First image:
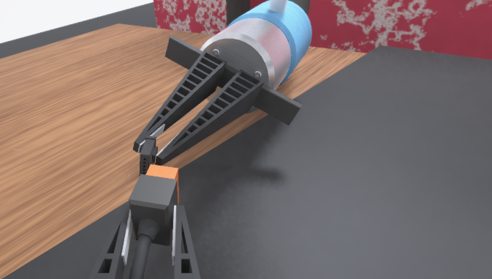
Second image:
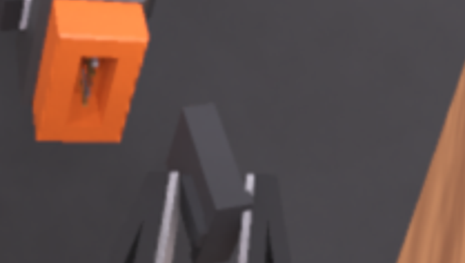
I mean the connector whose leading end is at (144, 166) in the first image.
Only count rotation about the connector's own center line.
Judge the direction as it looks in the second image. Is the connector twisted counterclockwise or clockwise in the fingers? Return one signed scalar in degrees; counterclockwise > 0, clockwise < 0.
-16
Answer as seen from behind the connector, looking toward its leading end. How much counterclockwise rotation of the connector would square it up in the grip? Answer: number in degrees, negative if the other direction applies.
16
